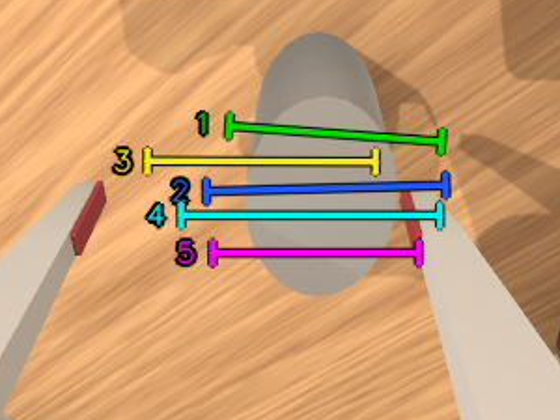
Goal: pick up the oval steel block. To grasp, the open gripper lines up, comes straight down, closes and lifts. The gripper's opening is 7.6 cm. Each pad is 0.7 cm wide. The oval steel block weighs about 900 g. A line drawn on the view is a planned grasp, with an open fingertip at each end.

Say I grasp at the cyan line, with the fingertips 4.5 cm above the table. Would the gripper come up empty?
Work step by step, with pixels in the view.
Open fingertips: [181, 215] and [439, 215]
Way in: clear.
Between the pads: nothing. They close 0.4 cm short of it.
Answer: Yes
